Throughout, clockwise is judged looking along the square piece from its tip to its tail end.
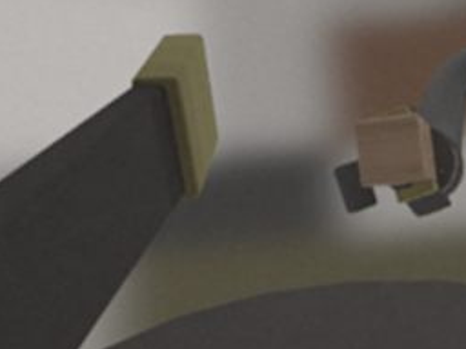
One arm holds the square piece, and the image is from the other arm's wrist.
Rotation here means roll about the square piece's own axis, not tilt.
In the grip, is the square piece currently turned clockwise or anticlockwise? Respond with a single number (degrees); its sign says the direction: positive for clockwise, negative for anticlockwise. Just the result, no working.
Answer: 12.5

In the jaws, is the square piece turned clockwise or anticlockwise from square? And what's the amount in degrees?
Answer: Clockwise, 12.5 degrees

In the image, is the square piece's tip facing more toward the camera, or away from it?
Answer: Toward
